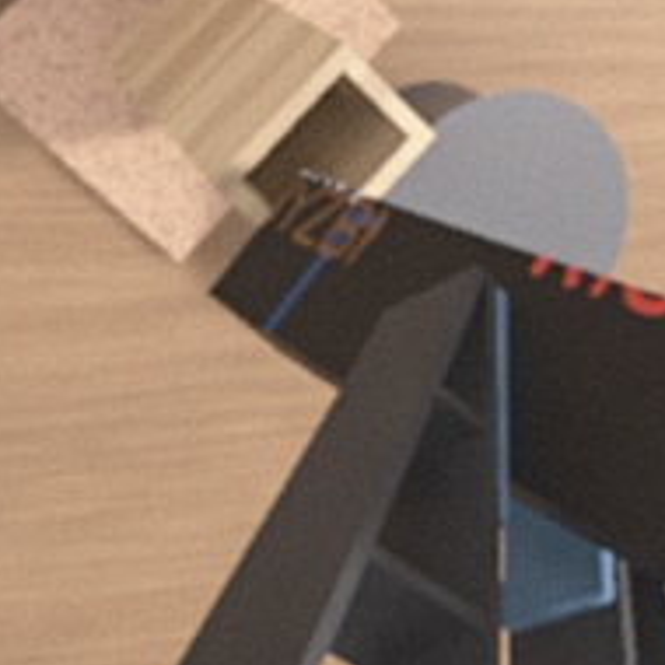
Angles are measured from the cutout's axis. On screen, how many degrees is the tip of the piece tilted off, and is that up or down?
6°, down
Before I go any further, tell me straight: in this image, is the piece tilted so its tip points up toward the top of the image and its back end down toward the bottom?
No
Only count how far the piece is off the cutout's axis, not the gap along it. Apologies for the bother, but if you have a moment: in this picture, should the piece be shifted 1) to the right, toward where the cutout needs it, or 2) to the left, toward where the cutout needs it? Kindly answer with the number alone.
1
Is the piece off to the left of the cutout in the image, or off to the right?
It's off to the left.
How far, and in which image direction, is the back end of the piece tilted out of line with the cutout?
8° to the right
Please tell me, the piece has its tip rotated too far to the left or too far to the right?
Too far to the left.
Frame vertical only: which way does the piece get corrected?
Toward the top
